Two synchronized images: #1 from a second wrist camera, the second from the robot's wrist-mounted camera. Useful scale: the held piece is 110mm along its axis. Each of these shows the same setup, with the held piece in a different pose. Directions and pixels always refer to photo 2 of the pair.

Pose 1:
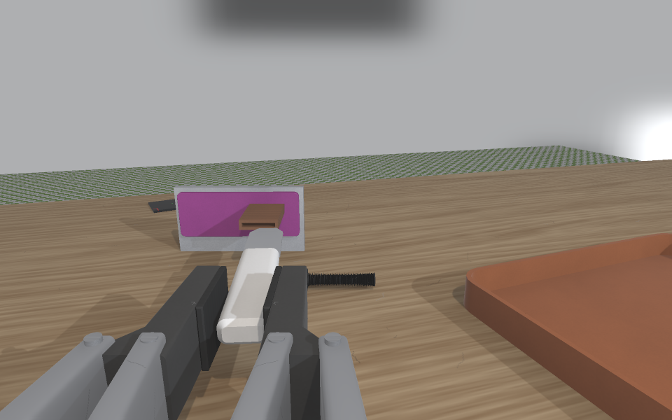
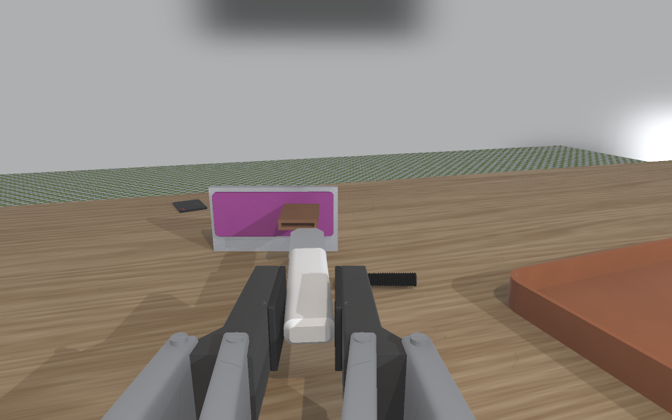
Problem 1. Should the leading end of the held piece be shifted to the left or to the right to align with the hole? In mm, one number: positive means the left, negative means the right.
6
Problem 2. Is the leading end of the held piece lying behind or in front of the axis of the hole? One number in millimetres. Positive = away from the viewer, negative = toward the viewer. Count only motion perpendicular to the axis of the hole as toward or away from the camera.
0
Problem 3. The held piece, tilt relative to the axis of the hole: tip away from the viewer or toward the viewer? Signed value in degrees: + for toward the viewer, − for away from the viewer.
-1
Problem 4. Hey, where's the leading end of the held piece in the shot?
[307, 228]
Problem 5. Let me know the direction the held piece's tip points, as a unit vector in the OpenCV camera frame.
[-0.07, -0.28, 0.96]

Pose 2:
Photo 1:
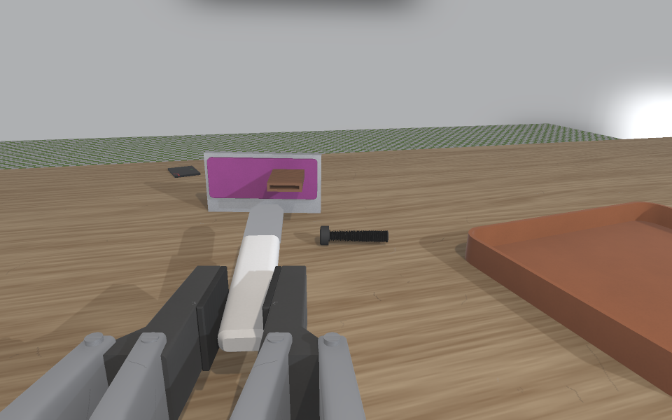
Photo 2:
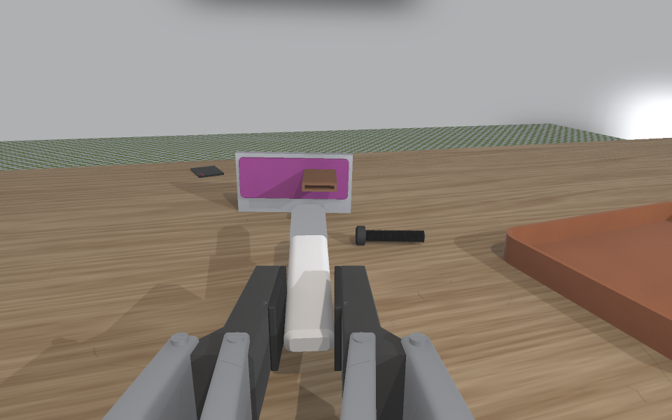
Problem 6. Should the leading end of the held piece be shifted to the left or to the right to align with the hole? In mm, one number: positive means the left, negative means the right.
-6
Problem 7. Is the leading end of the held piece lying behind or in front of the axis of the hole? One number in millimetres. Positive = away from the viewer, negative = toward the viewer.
-1
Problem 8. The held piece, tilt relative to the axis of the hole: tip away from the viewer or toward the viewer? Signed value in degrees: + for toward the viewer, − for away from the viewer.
6
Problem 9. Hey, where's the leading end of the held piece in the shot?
[308, 205]
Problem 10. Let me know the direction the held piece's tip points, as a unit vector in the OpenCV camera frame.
[-0.06, -0.44, 0.89]

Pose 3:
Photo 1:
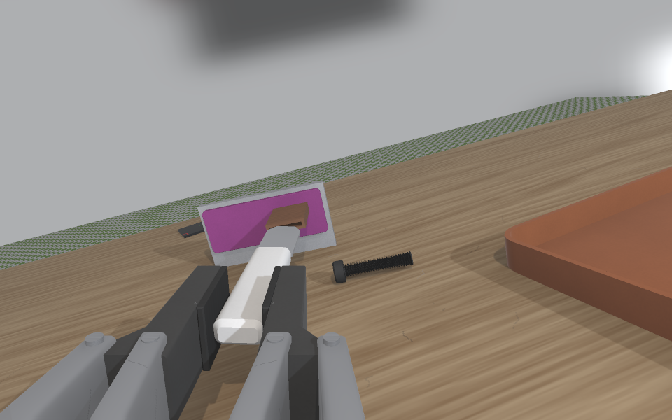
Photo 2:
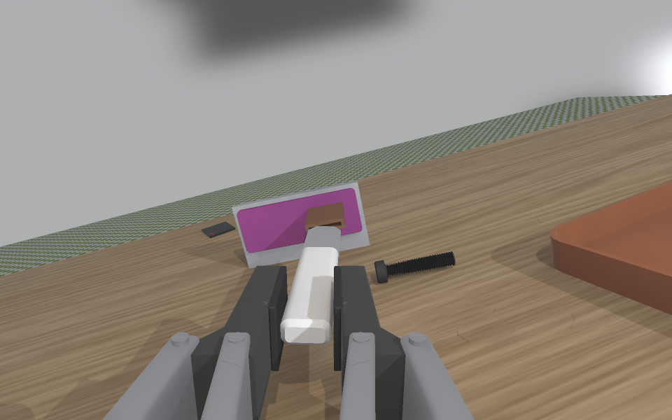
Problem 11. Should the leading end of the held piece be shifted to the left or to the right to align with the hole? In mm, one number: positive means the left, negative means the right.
0
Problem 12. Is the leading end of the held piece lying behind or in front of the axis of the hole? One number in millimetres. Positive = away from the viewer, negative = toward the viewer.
0
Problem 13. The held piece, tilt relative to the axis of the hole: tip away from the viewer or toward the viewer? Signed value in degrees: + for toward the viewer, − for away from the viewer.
1
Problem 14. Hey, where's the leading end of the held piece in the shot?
[325, 226]
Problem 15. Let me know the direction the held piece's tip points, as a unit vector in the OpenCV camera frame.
[0.04, -0.30, 0.95]

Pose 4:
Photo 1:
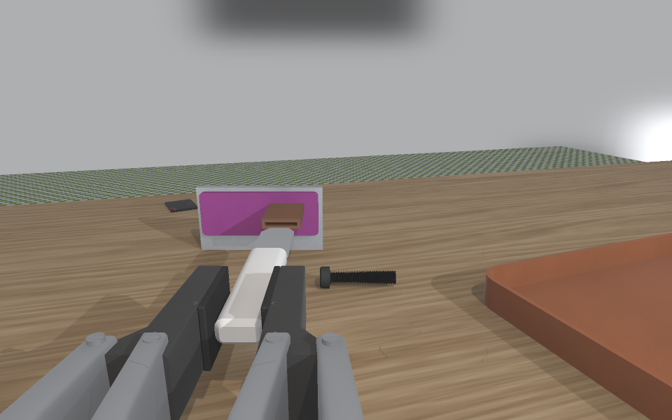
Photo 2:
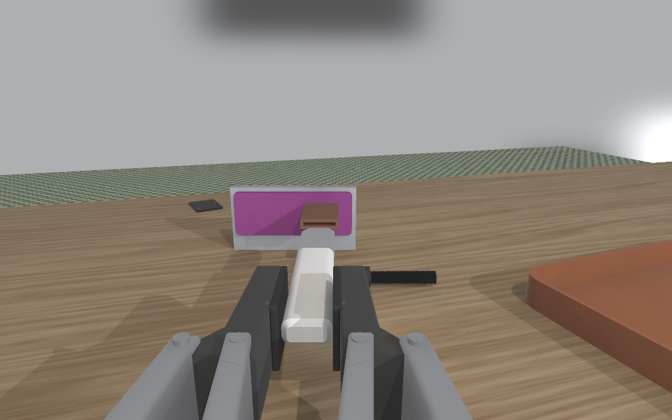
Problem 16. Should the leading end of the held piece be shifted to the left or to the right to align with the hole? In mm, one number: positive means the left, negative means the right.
0
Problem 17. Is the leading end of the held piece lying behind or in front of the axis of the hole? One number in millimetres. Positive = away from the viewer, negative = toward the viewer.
0
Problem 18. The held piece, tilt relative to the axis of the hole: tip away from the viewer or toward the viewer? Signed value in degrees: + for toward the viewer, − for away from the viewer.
0
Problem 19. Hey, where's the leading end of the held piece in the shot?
[318, 228]
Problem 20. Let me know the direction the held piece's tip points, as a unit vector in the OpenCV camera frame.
[0.00, -0.29, 0.96]

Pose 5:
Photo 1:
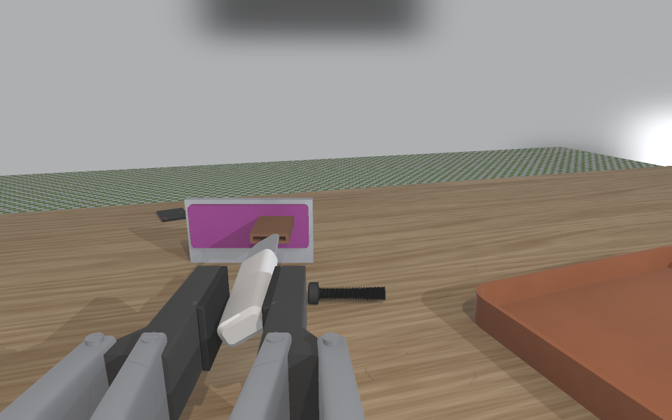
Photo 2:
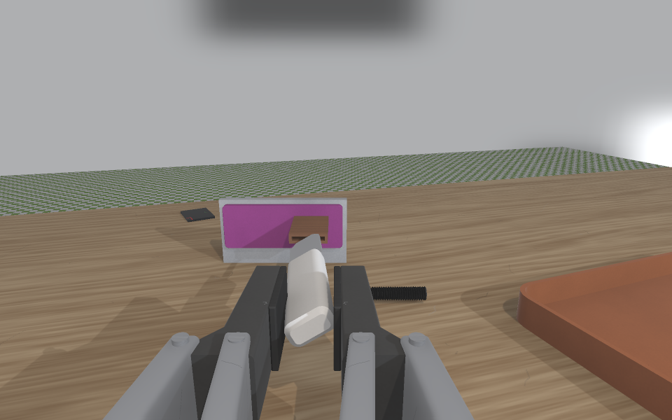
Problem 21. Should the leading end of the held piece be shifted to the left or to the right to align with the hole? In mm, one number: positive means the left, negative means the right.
-2
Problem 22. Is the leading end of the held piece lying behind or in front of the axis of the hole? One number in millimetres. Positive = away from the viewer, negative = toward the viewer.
0
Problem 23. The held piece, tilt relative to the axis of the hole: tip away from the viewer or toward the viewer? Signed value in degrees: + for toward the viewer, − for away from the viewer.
-5
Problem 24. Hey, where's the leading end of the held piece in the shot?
[304, 239]
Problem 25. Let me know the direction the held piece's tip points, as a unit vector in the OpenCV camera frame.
[-0.09, -0.21, 0.97]

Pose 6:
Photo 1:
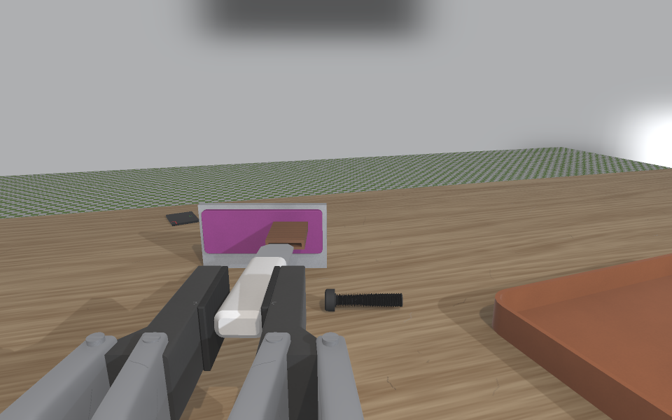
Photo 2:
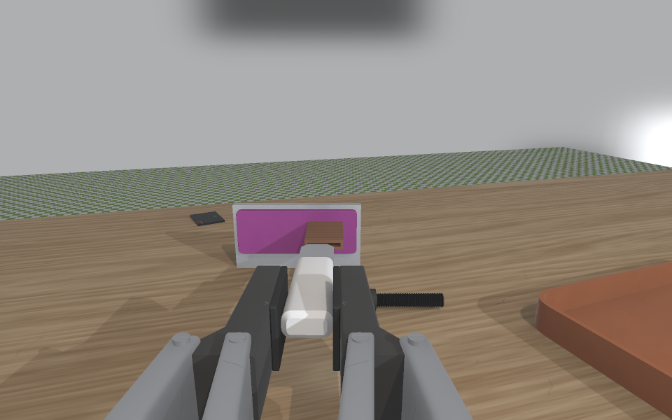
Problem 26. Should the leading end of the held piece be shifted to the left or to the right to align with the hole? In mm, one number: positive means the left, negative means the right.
-3
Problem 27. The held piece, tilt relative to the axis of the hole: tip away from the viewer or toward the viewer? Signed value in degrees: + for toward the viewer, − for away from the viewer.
-7
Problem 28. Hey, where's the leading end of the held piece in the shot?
[318, 244]
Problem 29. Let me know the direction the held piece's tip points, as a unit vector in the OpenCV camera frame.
[-0.01, -0.17, 0.98]
